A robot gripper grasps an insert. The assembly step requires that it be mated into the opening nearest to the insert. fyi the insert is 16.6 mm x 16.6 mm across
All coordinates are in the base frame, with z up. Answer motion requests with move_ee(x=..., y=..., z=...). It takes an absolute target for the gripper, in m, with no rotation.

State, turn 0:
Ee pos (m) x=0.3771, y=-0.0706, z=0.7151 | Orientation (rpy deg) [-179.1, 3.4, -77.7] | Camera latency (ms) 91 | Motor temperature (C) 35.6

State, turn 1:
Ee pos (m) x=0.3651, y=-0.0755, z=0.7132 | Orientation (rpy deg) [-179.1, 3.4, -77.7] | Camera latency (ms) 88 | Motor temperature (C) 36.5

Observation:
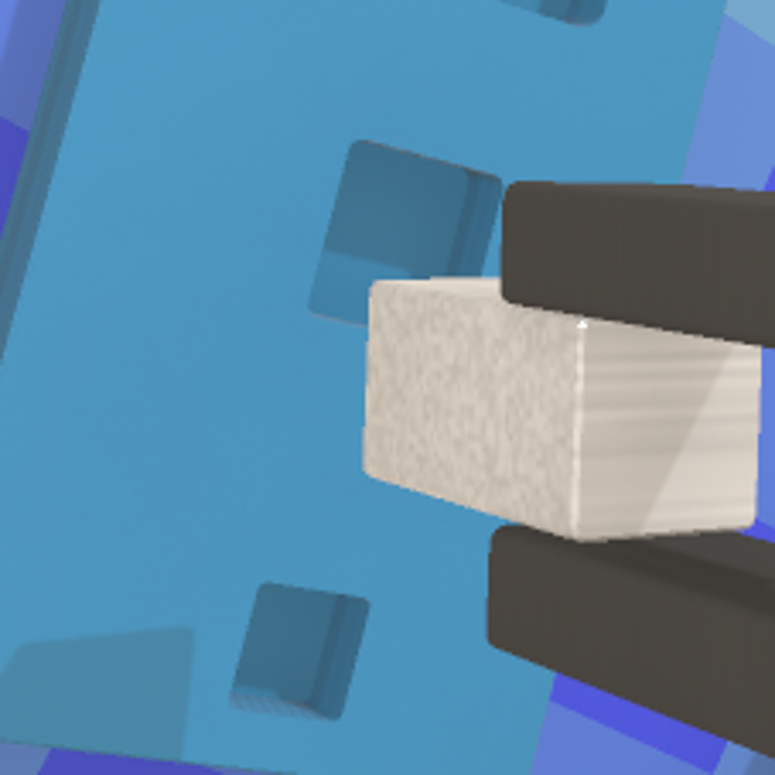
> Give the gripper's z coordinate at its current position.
0.7132
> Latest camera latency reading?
88 ms
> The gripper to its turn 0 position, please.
move_ee(x=0.3771, y=-0.0706, z=0.7151)
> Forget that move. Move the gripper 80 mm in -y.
move_ee(x=0.3651, y=-0.1555, z=0.7132)
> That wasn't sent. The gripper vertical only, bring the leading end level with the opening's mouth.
move_ee(x=0.3651, y=-0.0755, z=0.6887)
